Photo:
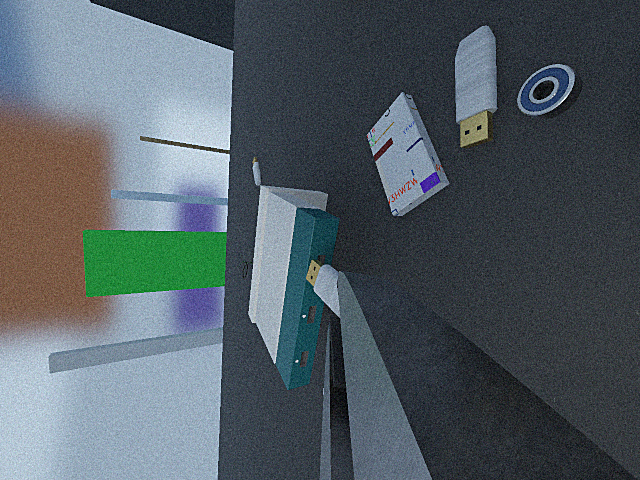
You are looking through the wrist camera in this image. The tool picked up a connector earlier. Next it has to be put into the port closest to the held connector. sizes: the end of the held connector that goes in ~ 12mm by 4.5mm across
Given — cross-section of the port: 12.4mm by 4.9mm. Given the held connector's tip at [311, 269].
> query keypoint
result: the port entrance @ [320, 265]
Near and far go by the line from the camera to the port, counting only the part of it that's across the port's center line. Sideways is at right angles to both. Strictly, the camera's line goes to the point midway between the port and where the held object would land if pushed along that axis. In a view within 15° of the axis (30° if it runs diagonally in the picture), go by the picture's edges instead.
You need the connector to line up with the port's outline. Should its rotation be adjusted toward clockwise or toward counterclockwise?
It should be adjusted toward counterclockwise.
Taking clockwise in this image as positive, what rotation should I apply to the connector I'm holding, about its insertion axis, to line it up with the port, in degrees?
-10°
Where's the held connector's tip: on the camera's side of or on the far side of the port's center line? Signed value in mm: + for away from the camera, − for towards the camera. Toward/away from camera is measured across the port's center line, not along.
-3.1
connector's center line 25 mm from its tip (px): [334, 289]
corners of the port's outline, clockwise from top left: [318, 255], [325, 255], [322, 274], [314, 275]
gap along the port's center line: 0.9 mm
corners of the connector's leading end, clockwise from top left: [311, 259], [318, 260], [312, 279], [305, 278]
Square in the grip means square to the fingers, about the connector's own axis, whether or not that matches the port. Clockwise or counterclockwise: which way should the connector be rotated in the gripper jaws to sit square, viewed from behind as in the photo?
Counterclockwise
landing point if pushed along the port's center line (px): [311, 268]
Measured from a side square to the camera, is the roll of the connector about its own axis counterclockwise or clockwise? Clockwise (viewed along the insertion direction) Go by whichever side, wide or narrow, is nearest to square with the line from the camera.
counterclockwise
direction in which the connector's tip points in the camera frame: [-0.47, -0.32, 0.82]
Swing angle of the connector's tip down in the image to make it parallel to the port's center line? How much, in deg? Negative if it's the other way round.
-1
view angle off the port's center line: 37°
